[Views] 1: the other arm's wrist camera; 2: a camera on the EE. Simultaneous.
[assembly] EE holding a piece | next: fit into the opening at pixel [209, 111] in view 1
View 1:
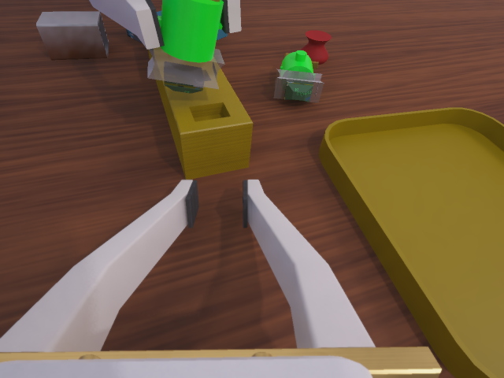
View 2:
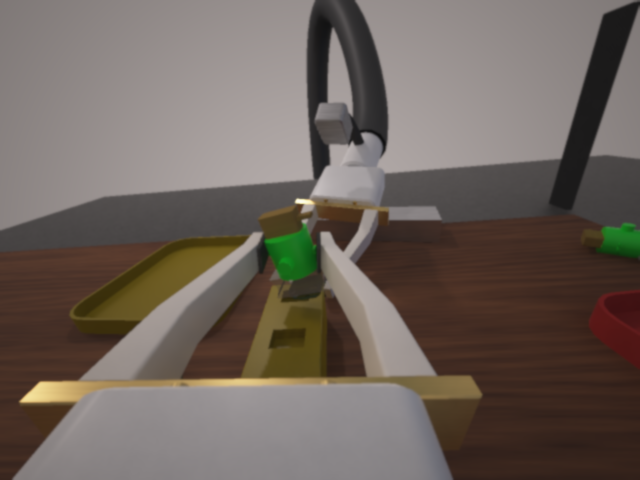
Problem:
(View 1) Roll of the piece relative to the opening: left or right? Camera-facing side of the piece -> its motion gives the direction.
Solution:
Left
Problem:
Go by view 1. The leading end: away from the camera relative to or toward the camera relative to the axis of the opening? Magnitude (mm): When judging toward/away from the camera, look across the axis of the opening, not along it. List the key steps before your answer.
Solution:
View 1: leading end at (182, 89), opening at (209, 111)
View 2: leading end at (310, 295), opening at (295, 295)
Let g be the gap along the axis, d the offset away from view 1's camera, and s the offset to the right in view 1
s ≈ -14.5 mm
In view 1 it looks 12.3 mm out along the axis: 0.83 g + 0.56 d + 0.03 s = 12.3
In view 2 it looks -1.7 mm out along the axis: 0.81 g - 0.54 d + 0.23 s = -1.7
Solving: g = 8.6 mm, d = 9.9 mm
Answer: Away, 9.9 mm
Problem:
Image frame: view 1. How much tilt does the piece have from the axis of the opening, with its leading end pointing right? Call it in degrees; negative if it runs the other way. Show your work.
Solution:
Leading end at (182, 89)
30 mm back along its center line: (189, 33)
If it were straight, that would be at (175, 32)
The difference has a component of 13.2 px right
At about 2.09 px/mm, that's 13.2 / 2.09 = 6.3 mm
Its top leans asin(6.3 / 30) = 12° that way, so its leading end points left
Answer: -12
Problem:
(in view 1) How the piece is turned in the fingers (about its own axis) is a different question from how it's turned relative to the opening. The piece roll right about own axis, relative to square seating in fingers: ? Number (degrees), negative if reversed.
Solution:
-11
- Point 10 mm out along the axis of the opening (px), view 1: (209, 96)
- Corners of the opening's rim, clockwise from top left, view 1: (188, 106), (223, 102), (230, 116), (194, 121)
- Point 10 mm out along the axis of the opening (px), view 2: (293, 284)
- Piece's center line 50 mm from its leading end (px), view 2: (283, 229)
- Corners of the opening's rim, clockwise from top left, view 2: (283, 290), (310, 288), (308, 301), (280, 302)
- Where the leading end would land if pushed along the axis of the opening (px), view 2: (311, 305)
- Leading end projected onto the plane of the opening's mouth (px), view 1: (183, 102)
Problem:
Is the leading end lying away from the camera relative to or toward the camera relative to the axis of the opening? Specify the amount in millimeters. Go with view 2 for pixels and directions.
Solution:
Toward, 14.5 mm
